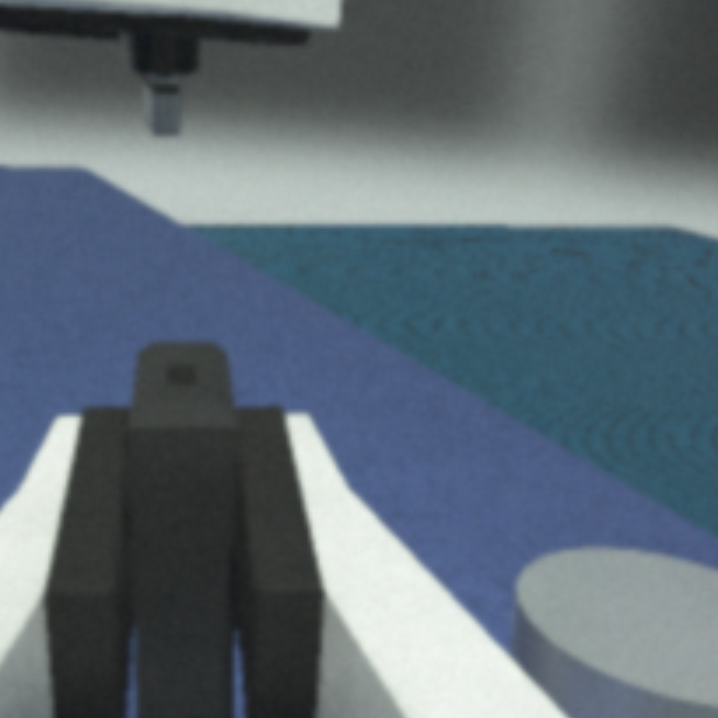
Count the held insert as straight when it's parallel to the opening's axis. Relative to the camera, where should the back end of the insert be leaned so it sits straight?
Away from the camera
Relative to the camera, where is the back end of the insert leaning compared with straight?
Toward the camera
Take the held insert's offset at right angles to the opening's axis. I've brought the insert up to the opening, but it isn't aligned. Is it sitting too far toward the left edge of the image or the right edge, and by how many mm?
The left edge, 1.8 mm
